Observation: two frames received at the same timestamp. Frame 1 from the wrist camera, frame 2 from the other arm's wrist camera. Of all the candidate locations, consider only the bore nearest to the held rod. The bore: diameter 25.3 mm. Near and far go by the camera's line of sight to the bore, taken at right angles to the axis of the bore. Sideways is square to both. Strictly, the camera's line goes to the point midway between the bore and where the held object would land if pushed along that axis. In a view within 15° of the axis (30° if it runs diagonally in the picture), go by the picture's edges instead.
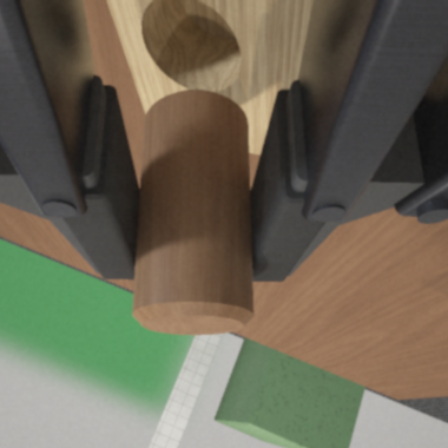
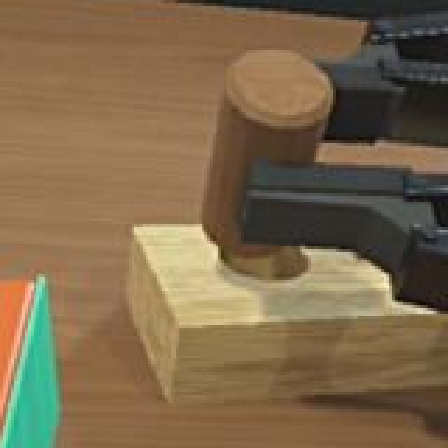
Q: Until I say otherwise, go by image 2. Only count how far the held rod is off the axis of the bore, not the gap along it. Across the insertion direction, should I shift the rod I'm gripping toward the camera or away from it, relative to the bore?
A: I should shift it away from the camera.
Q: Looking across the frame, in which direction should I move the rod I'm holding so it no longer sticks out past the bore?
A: To the right.
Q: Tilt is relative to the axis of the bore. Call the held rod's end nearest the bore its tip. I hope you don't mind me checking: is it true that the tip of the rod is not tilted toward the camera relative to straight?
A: Yes
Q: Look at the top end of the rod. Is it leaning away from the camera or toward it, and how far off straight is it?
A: Toward the camera, 21 degrees
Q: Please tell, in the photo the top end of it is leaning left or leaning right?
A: right
